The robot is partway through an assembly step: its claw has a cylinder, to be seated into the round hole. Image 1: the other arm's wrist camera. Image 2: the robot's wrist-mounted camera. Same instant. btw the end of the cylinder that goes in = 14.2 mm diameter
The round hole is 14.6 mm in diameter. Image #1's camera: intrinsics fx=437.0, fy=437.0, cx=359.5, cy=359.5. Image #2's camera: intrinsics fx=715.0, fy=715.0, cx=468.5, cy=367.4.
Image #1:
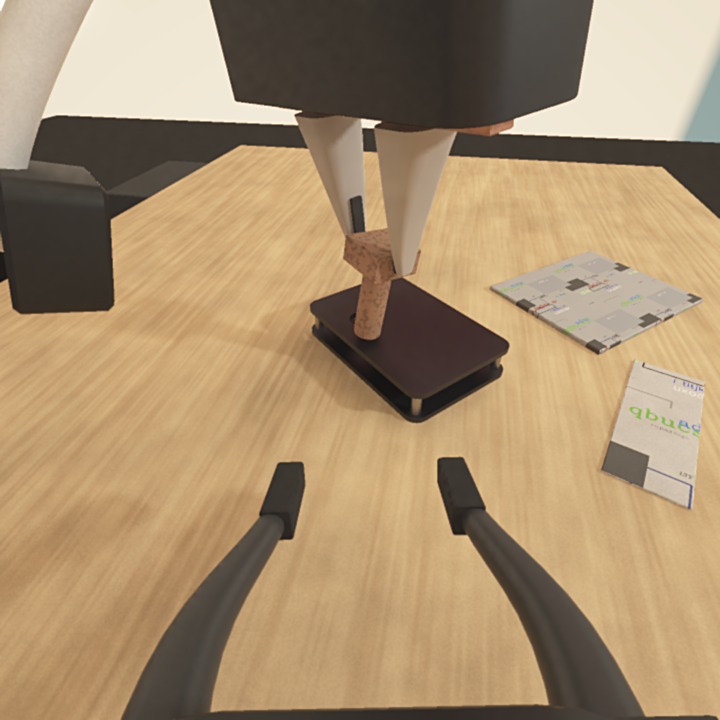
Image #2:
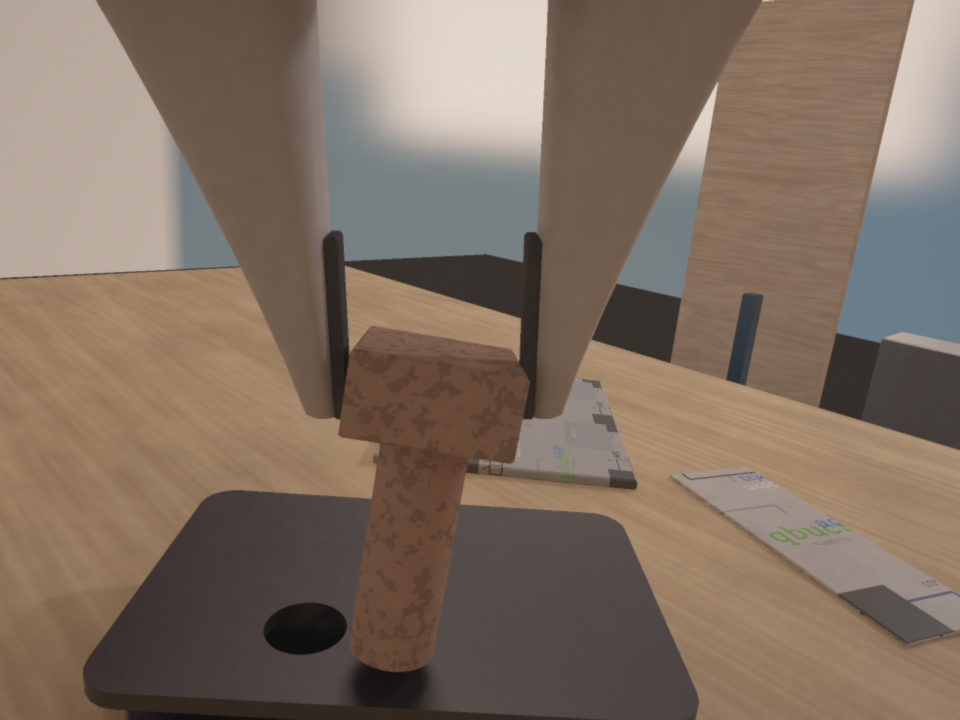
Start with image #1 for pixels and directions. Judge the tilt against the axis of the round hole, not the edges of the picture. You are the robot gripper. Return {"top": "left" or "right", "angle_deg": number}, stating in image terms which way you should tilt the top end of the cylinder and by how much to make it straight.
{"top": "left", "angle_deg": 8}
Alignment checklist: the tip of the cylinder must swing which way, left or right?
right
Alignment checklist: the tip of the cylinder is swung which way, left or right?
left
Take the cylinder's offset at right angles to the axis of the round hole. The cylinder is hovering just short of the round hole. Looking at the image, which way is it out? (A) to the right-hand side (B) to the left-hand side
A
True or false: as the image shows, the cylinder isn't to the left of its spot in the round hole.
True
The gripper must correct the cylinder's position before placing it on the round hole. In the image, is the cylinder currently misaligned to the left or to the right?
To the right
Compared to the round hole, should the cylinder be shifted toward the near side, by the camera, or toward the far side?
Toward the far side, 17.6 mm.
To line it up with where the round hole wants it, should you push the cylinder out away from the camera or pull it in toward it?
Push out
